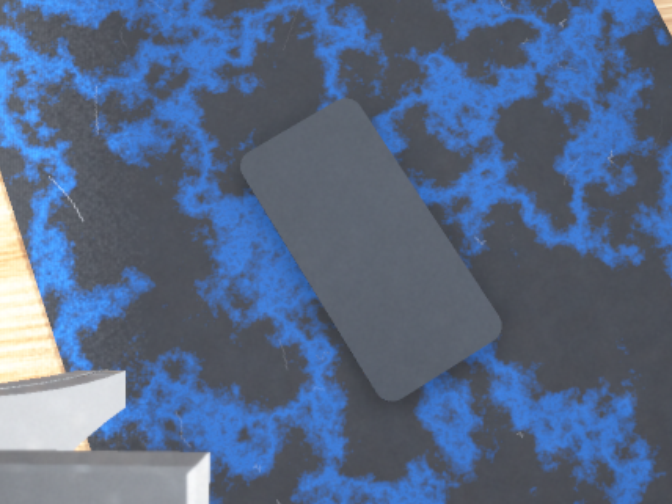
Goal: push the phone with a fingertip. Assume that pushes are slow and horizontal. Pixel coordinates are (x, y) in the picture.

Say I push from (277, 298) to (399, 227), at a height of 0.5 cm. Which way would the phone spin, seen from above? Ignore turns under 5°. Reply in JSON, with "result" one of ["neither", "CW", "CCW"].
{"result": "neither"}
